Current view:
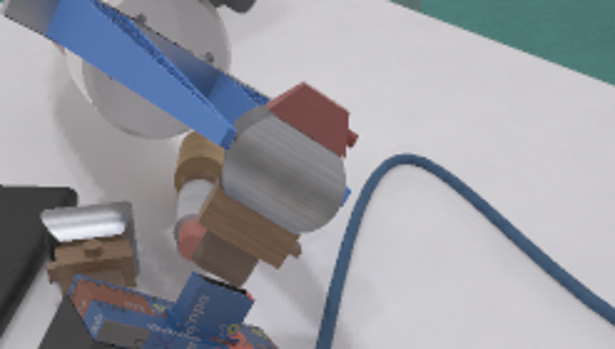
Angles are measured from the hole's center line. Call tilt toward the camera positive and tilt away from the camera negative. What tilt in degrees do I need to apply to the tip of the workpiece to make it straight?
+4°
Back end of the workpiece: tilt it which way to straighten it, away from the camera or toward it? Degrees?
Away from the camera, 4°
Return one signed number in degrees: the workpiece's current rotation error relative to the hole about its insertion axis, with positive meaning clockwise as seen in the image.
28
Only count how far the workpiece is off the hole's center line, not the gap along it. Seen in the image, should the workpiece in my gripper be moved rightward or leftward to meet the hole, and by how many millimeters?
Rightward, 4 mm
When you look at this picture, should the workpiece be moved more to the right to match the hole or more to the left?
right
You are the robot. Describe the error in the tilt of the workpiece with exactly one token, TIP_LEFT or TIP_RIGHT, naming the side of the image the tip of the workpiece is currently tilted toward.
TIP_LEFT
